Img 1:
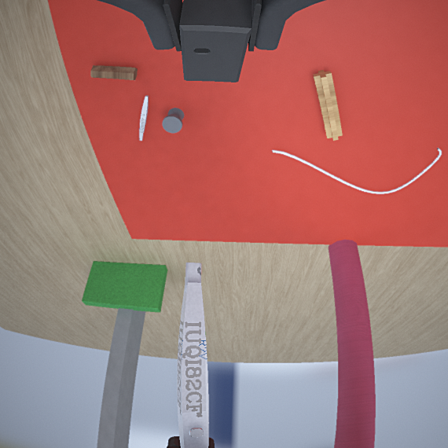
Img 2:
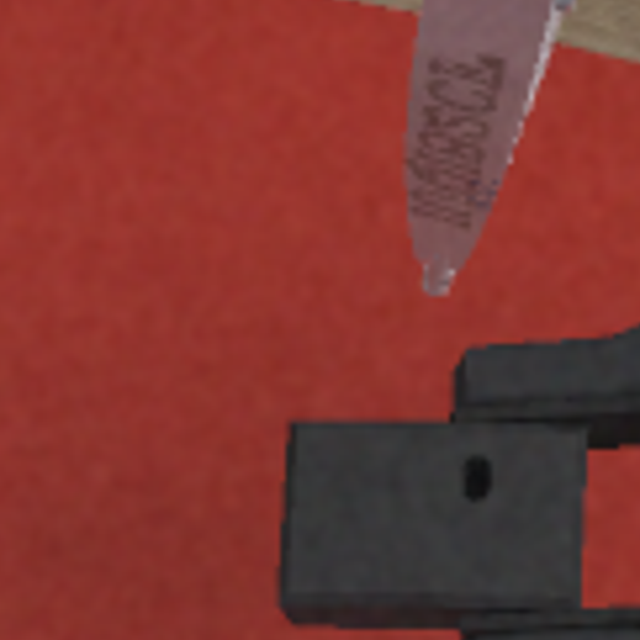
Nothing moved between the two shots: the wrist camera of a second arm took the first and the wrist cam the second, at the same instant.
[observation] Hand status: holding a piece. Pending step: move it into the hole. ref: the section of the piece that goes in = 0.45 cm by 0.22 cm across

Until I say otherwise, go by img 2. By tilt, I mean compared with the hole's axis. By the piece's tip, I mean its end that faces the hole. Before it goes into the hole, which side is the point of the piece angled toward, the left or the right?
It's angled toward the left.

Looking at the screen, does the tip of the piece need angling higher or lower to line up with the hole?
Higher

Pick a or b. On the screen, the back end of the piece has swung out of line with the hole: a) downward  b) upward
b
